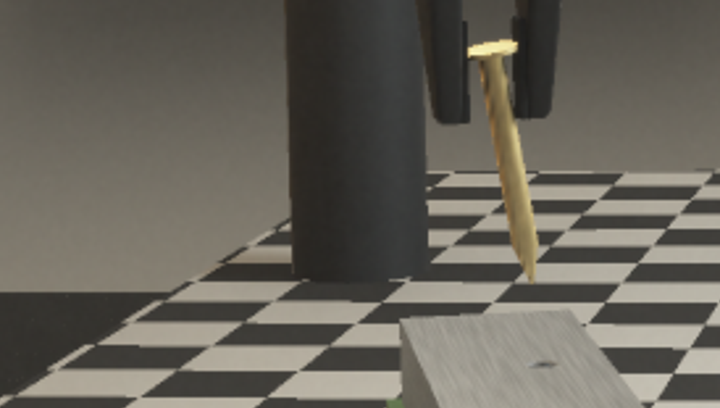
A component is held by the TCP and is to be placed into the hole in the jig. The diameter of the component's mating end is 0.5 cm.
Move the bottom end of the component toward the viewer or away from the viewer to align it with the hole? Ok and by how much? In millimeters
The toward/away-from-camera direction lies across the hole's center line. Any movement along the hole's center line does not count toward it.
Hard to tell from this view: somewhere between 8.0 mm toward and 3.0 mm away. I'd look again from closer, or from another side.
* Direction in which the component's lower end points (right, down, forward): [0.18, 0.98, 0.11]
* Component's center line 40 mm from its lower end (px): (494, 80)
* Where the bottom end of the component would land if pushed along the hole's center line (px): (534, 357)
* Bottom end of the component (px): (532, 283)
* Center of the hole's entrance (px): (542, 364)
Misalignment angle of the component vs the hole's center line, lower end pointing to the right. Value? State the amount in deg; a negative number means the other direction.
9
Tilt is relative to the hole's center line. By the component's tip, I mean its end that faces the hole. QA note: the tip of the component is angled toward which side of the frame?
Right
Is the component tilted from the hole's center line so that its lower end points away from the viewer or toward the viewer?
Away
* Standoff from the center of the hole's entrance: 14.2 mm
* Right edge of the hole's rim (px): (556, 363)
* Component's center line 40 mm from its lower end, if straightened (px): (526, 74)
